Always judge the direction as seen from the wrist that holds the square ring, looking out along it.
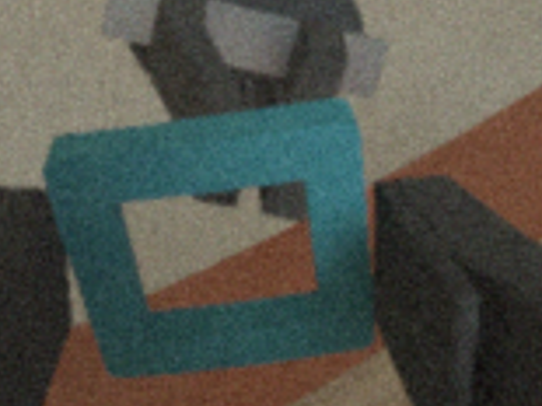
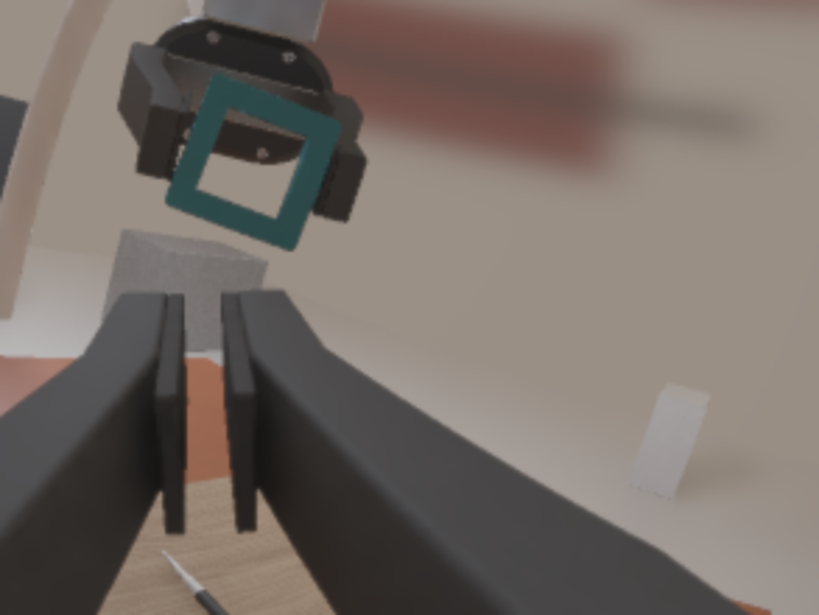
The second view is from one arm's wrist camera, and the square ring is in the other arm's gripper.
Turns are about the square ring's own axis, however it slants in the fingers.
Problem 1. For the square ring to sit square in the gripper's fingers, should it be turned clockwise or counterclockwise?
clockwise
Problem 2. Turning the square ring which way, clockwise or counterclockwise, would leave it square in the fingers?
clockwise
